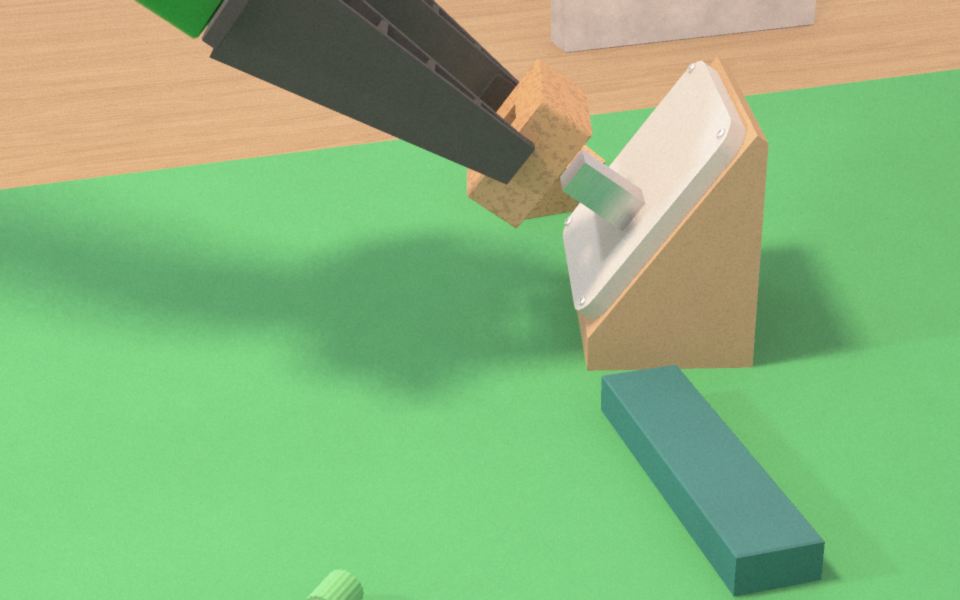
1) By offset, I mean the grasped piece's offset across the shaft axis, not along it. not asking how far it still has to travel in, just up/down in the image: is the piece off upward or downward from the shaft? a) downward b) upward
a
